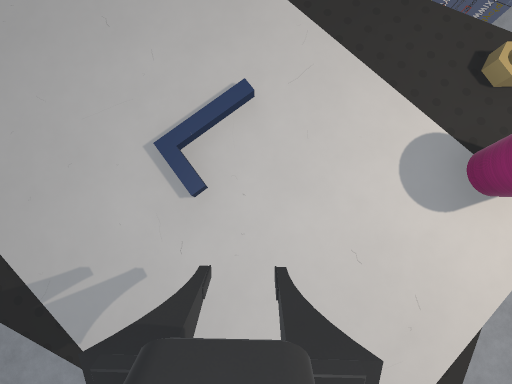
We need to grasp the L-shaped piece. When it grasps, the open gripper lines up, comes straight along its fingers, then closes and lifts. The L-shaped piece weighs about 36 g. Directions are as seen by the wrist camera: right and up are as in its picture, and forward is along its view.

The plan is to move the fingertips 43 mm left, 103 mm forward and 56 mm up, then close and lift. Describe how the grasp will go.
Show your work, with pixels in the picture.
Open fingertips: [187, 183] and [224, 184]
Their height above the table: 9 mm
Way in: a finger hits the L-shaped piece at [185, 186].
Answer: A finger hits the L-shaped piece on the way in.
